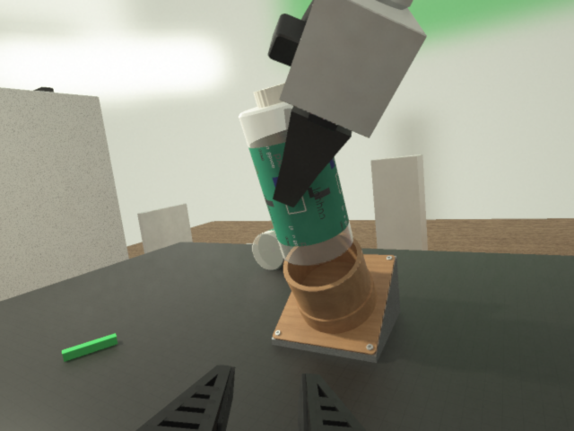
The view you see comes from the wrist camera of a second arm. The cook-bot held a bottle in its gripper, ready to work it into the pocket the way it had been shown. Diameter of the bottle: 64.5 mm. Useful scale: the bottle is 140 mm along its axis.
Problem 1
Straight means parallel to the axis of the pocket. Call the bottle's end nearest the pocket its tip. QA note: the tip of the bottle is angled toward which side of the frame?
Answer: Left
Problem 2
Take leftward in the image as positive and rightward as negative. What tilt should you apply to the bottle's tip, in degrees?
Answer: -6°
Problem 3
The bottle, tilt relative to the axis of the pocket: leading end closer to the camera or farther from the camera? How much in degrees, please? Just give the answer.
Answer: 14 deg closer
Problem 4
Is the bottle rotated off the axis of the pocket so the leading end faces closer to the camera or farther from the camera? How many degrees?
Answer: 14 deg closer
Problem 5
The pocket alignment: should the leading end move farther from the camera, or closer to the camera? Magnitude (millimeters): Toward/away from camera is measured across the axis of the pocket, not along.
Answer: 0.2 mm farther
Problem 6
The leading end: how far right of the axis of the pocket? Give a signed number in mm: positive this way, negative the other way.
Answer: +0.7
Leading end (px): (317, 247)
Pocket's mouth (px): (321, 258)
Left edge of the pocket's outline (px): (288, 271)
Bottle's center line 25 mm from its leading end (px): (310, 222)
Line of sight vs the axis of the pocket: 48 deg
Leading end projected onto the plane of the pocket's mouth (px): (322, 258)
